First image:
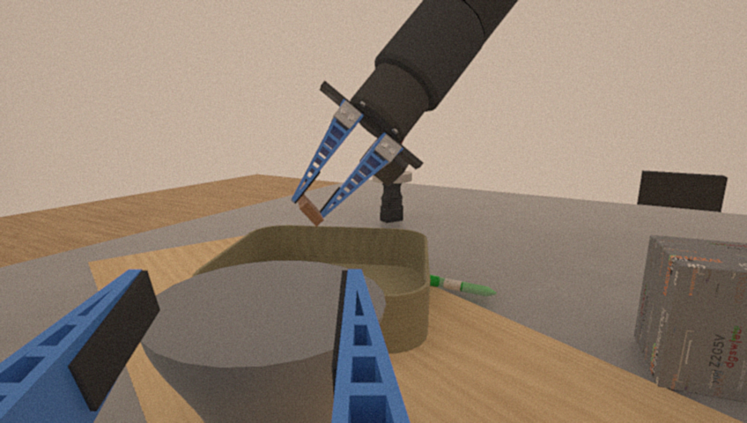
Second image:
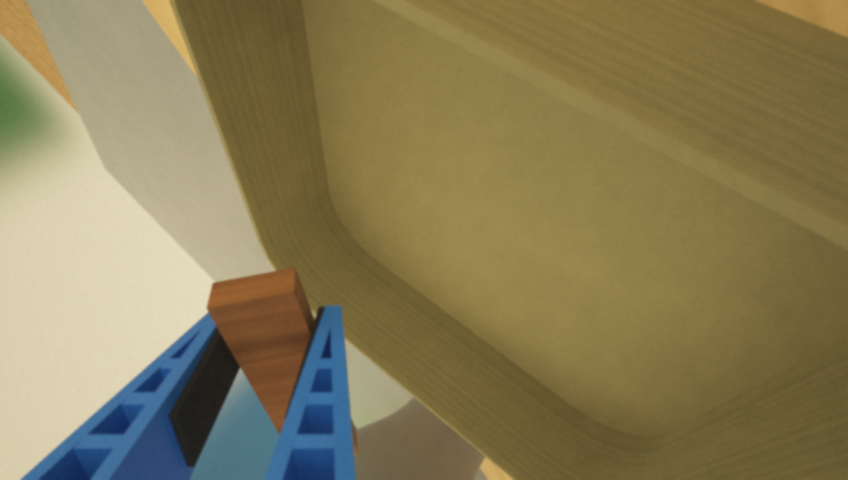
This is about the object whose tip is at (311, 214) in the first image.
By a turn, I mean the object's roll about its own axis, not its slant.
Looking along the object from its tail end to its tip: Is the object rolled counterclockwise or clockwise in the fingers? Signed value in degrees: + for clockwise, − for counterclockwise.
-9
